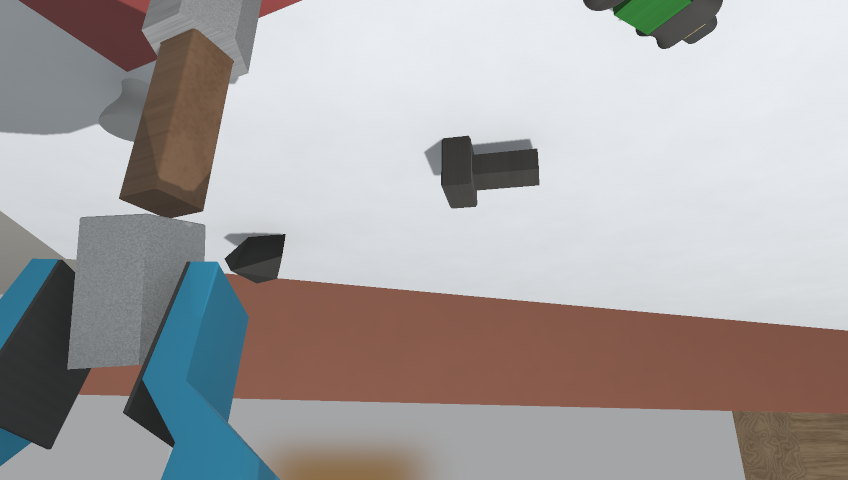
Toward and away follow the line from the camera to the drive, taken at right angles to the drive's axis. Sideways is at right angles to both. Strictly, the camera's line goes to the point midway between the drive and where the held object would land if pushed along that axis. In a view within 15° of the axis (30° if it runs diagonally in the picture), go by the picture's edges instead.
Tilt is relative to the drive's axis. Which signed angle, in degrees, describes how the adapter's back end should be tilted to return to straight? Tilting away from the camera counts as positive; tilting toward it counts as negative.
-6°
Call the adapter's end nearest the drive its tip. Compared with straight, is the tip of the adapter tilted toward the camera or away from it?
The tip is tilted 6° toward the camera.
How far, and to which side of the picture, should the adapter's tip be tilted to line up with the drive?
9° to the right
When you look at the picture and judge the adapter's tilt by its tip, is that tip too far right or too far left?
The tip is too far left.
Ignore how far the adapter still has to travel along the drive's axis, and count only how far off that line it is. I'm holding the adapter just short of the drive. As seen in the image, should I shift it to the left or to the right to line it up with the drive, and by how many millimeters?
To the right, 2.0 mm
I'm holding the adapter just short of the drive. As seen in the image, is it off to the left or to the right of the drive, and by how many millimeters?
To the left, 2.0 mm
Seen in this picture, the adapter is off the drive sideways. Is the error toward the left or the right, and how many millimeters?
Toward the left, 2.0 mm
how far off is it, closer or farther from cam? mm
closer, 1.4 mm
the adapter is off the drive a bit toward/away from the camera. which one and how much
toward, 1.4 mm
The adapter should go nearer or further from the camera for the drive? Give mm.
Further, 1.4 mm.
